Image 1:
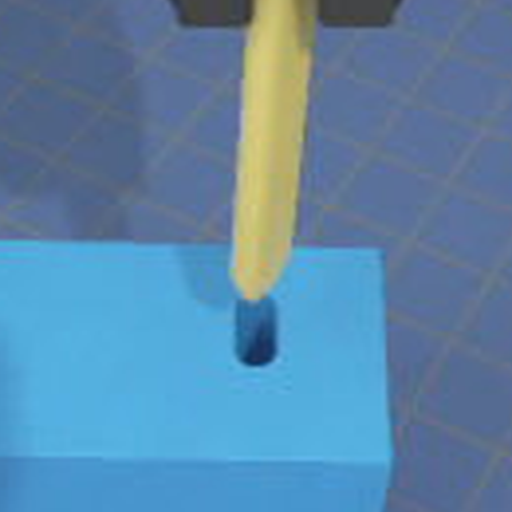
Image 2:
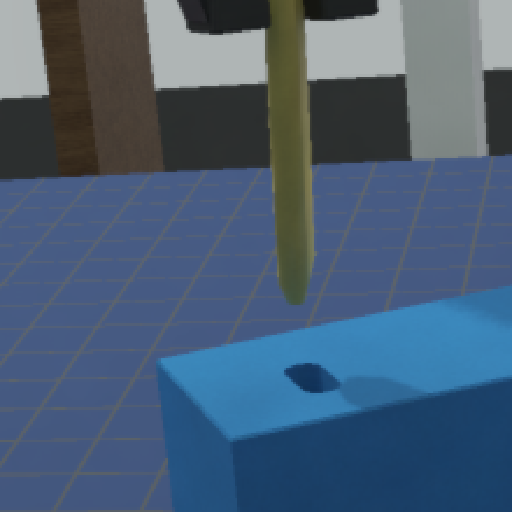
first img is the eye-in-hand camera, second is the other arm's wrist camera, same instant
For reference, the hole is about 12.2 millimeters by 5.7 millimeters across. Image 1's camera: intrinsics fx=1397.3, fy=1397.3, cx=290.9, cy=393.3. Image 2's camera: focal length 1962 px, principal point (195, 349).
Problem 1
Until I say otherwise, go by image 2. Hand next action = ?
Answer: Tilt the gripped part's top 2° to the left and 14° further from the camera, pivoting on its leading end. Turn it 28° anticlockwise, as seen from its top. Move the gripped part 1 mm to the right and 2 mm nearer to the camera. Then slide it straight in.
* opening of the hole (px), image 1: (256, 329)
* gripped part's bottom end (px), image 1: (259, 286)
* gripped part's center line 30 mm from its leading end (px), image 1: (277, 67)
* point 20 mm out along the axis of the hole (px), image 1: (259, 228)
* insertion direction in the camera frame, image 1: [-0.04, 0.56, 0.83]
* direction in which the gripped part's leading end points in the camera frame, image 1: [-0.08, 0.74, 0.66]
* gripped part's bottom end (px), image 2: (297, 292)
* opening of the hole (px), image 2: (312, 378)
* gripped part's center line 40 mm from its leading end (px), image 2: (284, 28)
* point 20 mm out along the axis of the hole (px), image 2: (299, 241)
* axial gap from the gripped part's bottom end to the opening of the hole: 12 mm
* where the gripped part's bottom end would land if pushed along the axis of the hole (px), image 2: (305, 372)
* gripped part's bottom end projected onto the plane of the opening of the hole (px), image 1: (257, 343)
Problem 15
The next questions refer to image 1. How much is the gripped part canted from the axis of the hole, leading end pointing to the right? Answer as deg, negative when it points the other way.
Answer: -2
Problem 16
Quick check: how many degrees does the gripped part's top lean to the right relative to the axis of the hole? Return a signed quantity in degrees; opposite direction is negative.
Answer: +2
